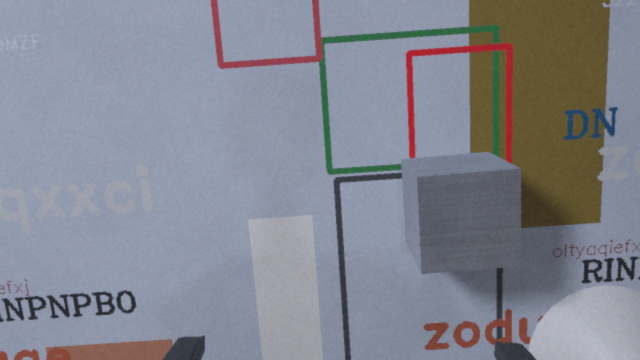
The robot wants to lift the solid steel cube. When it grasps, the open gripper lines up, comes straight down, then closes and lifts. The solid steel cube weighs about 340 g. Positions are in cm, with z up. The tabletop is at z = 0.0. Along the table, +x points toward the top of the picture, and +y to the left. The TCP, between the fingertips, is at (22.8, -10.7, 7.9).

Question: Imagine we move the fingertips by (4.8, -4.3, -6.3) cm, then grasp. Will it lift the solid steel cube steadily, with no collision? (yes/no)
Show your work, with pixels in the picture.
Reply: Open fingertips: (351, 138) and (564, 142)
Their height above the table: 1.6 cm
Way in: clear.
Between the pads: nothing. They close 0.4 cm to the side of it.
Answer: no

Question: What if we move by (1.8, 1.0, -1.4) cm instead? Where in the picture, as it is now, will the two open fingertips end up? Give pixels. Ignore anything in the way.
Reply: (176, 262) and (446, 267)

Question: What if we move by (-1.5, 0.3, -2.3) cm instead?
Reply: (211, 347) and (457, 352)

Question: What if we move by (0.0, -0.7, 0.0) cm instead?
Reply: (229, 344) and (518, 349)
